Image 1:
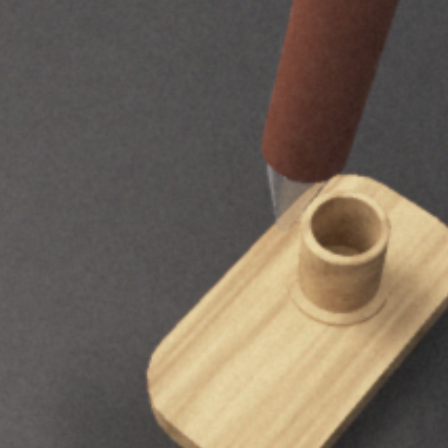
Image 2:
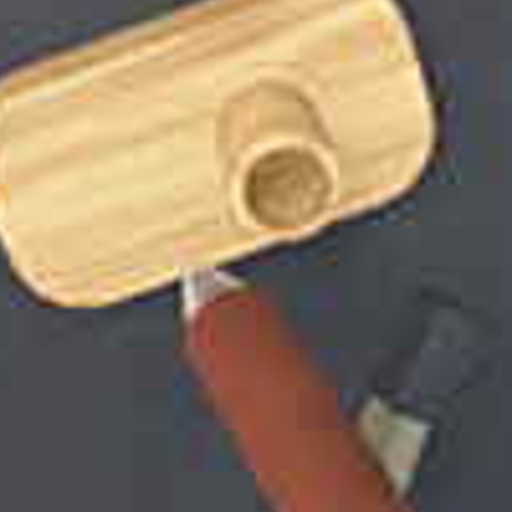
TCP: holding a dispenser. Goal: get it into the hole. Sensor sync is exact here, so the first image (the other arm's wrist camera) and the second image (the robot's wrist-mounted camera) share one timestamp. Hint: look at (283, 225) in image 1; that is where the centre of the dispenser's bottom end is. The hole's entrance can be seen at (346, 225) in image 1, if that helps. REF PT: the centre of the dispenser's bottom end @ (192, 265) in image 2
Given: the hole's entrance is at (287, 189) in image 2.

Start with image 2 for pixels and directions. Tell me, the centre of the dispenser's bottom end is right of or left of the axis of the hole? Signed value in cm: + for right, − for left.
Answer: -1.41
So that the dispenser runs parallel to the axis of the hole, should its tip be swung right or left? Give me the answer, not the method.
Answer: right
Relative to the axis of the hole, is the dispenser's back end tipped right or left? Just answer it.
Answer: right
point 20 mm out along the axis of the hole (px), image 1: (356, 154)
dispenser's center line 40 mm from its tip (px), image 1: (339, 23)
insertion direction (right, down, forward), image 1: [0.05, 0.54, 0.84]
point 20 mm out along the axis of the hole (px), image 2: (312, 265)
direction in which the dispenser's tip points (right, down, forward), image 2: [-0.35, -0.63, 0.70]
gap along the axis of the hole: 1.45 cm
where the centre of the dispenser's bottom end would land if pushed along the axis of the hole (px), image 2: (179, 210)
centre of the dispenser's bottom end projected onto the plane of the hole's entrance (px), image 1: (281, 273)
